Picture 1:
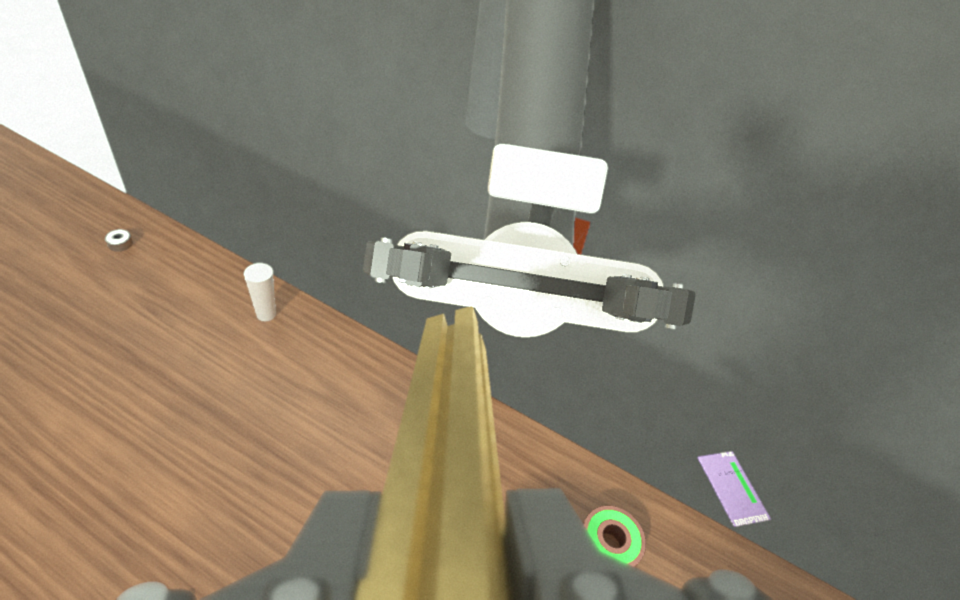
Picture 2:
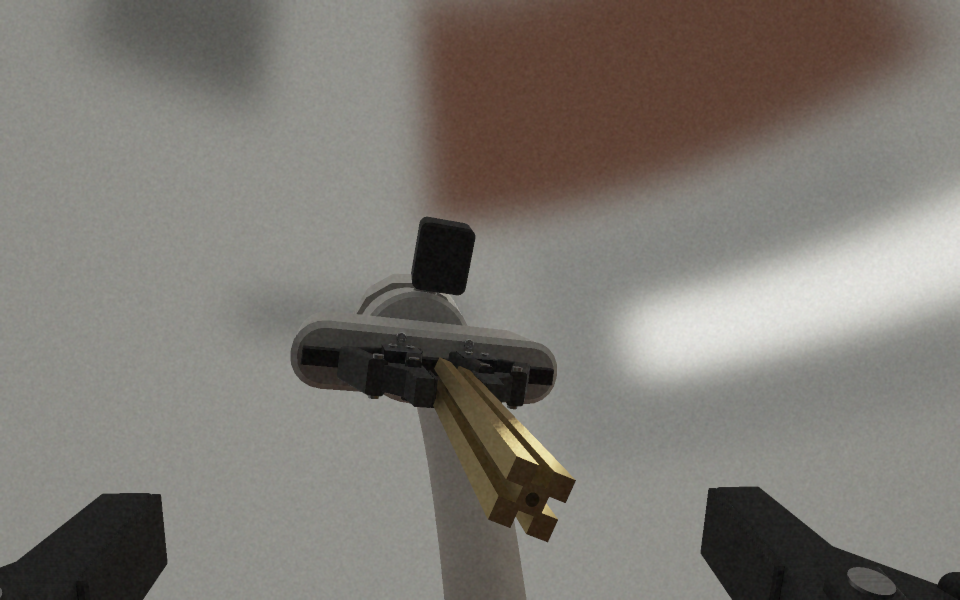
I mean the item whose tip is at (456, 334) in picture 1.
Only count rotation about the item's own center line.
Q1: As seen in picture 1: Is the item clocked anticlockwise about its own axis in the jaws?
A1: yes
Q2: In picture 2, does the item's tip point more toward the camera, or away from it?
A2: toward
